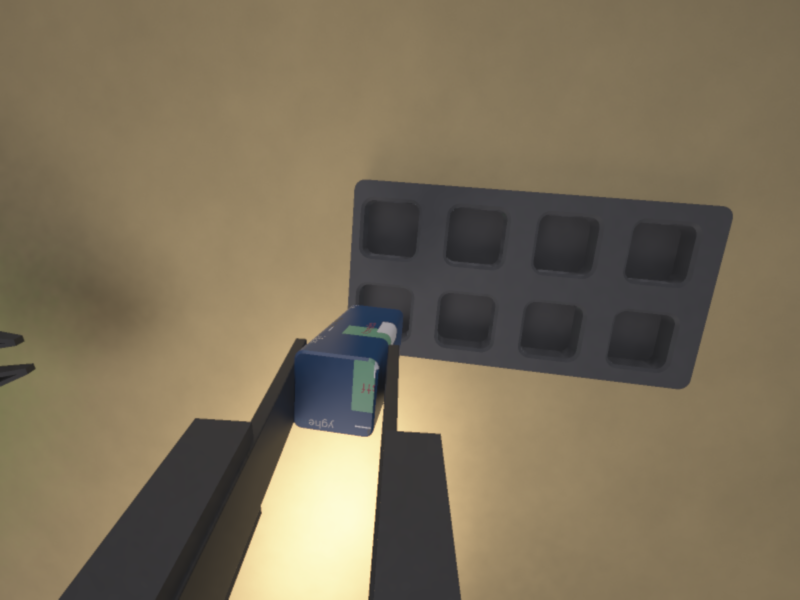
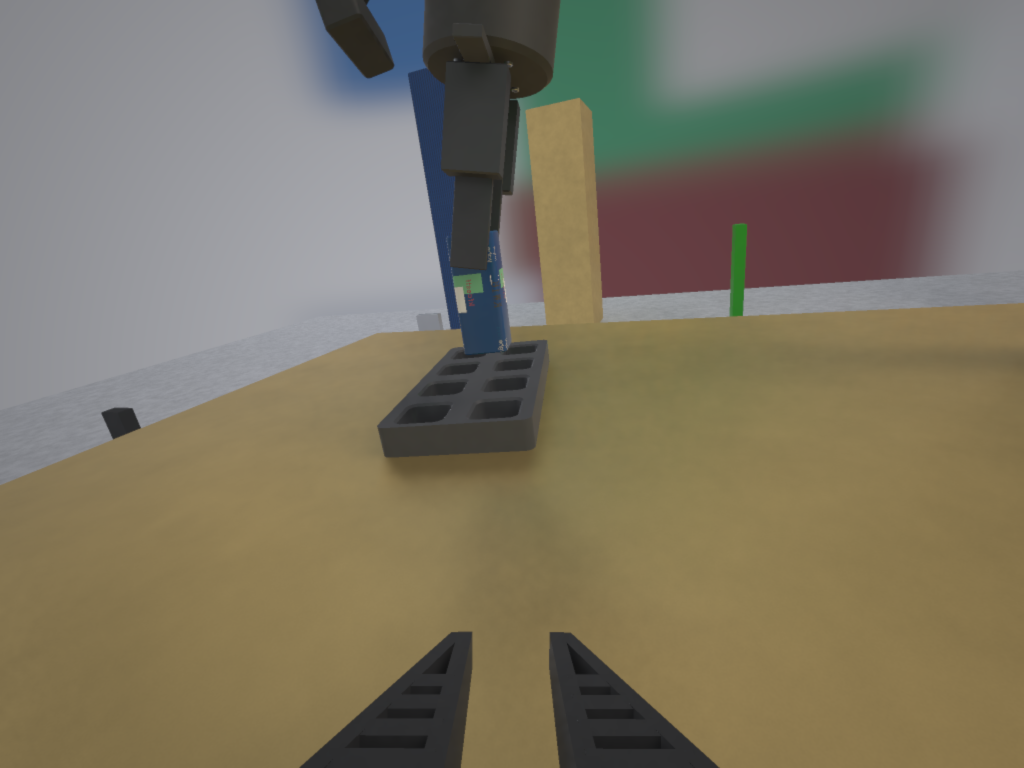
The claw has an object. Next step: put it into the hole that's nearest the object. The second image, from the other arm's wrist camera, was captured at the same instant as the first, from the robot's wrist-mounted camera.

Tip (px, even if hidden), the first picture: (374, 333)
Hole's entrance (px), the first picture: (383, 312)
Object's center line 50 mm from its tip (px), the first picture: (352, 366)
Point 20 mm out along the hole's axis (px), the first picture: (378, 320)
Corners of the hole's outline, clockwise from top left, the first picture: (359, 283), (412, 289), (407, 340), (356, 334)
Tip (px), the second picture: (489, 348)
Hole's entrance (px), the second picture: (495, 407)
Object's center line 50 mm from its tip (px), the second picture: (478, 276)
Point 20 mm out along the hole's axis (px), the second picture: (491, 382)
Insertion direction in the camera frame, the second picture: [0.12, 0.94, 0.32]
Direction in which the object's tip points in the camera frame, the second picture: [0.12, 0.94, 0.32]
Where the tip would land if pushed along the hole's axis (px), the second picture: (497, 406)
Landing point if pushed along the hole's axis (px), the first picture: (387, 314)

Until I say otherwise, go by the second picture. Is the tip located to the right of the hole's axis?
Yes

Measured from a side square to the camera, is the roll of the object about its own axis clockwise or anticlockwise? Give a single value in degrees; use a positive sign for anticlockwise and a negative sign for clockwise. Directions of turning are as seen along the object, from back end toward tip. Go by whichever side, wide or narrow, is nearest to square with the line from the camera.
-12

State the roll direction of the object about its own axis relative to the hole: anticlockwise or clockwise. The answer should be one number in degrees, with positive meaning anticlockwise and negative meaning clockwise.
0

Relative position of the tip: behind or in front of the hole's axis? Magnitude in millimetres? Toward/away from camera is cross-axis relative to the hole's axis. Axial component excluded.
Behind, 2 mm

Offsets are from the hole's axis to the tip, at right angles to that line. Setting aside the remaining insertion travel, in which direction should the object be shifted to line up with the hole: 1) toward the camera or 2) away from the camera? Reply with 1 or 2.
1
